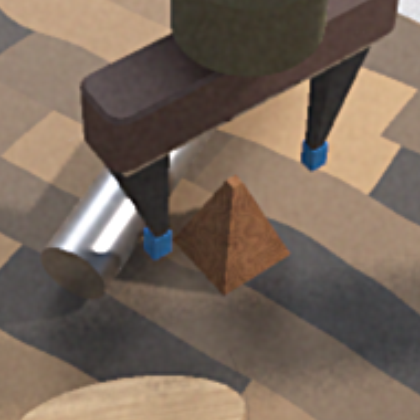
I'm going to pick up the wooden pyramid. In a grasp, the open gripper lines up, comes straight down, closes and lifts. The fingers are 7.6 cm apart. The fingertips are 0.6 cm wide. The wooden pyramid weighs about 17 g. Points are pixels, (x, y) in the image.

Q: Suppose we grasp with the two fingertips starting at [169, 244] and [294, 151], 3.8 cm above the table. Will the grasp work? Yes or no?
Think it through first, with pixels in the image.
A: Way in: clear.
The fingers overlap it by 1.1 cm from their tips.
Width at the pads: 1.2 cm
Once gripped, the pads press on it about 20° from head-on.
Weight: about 17 g
Center of mass: [232, 228], 0.0 cm horizontally from the middle of where it's gripped
The pads can hold that.
Answer: Yes
